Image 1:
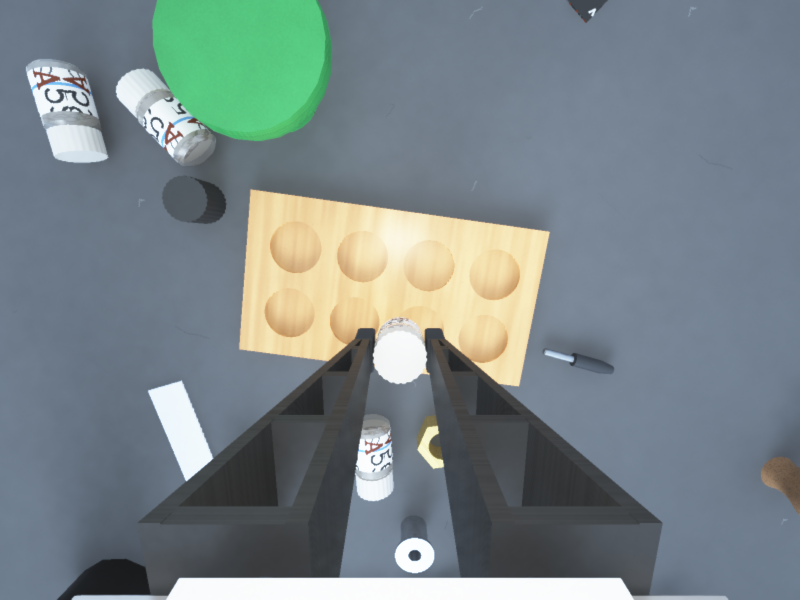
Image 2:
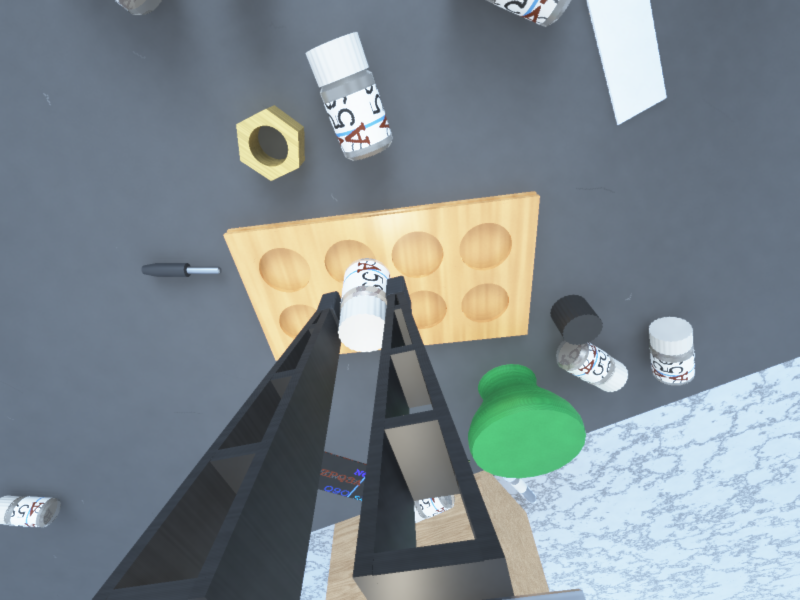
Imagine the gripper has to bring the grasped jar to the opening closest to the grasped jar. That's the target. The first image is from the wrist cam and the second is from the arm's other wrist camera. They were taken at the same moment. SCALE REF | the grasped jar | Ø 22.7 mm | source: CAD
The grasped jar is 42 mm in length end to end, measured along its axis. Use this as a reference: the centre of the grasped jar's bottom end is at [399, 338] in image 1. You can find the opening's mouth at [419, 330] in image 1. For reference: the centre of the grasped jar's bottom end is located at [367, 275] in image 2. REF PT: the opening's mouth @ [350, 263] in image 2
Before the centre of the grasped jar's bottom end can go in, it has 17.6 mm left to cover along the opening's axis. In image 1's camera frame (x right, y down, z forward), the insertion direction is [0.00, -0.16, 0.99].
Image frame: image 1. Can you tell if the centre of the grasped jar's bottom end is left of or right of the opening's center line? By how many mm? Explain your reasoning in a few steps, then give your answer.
Leading end at [399, 338], opening at [419, 330]
Gap along the axis ≈ 17.6 mm
Pushed straight in, it lands at [400, 330]
Its miss has a component of 19.2 px left
Scale that way ≈ 1.79 px/mm
Offset = 19.2 / 1.79 = 10.7 mm
=> Left, 10.7 mm
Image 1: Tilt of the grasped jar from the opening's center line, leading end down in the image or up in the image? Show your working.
Leading end at [399, 338]
30 mm back along its center line: [399, 350]
If it were straight, that would be at [399, 356]
The difference has a component of 5.4 px up in the image
At about 2.23 px/mm, that's 5.4 / 2.23 = 2.4 mm
Its back end leans asin(2.4 / 30) = 5° that way, so its leading end points down in the image
=> Down
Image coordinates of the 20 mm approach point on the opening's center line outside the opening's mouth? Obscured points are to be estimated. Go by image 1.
[421, 339]
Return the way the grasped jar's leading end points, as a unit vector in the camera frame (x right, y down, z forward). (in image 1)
[0.00, -0.08, 1.00]
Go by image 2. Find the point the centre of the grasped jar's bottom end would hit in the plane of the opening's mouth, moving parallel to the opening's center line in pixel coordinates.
[369, 259]
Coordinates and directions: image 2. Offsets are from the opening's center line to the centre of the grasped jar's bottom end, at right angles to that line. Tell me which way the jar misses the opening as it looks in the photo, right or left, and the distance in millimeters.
Right, 9.7 millimeters
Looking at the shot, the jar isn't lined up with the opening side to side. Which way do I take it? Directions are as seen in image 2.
Left
